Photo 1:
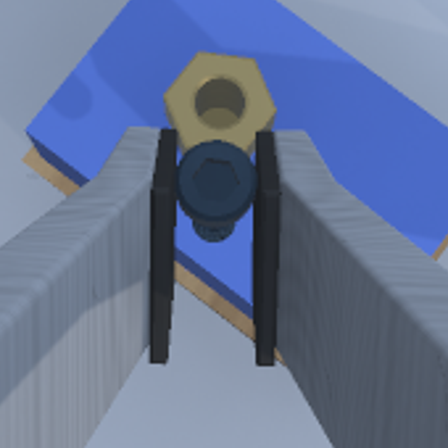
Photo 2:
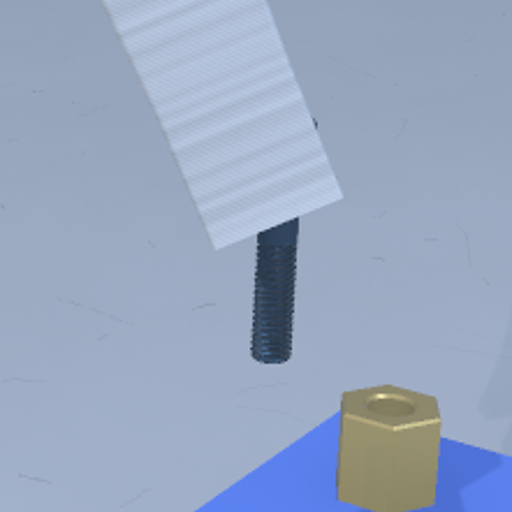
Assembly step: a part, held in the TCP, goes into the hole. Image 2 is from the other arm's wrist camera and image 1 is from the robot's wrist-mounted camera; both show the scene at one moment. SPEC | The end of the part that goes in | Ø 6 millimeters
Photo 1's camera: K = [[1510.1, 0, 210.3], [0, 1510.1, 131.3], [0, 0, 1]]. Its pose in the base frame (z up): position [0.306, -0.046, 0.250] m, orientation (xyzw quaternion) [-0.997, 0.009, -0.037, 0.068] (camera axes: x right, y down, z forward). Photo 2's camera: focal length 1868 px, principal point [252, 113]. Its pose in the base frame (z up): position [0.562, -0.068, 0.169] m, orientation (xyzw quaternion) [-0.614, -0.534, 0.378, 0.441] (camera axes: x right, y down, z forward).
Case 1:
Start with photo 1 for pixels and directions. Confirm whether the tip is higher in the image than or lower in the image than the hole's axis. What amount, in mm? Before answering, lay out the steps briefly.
Tip at [213, 221], hole at [219, 101]
Gap along the axis ≈ 7.1 mm
Pushed straight in, it lands at [213, 228]
Its miss has a component of 126.3 px down in the image
Scale that way ≈ 7.02 px/mm
Offset = 126.3 / 7.02 = 18.0 mm
Answer: lower, 18.0 mm
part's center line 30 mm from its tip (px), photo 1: [215, 187]
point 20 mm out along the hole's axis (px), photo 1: [221, 69]
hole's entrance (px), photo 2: [390, 404]
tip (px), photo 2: [270, 356]
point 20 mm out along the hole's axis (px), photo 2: [400, 275]
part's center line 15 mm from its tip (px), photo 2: [276, 258]
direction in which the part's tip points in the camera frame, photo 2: [-0.05, 0.97, 0.25]
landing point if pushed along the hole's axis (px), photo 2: [268, 402]
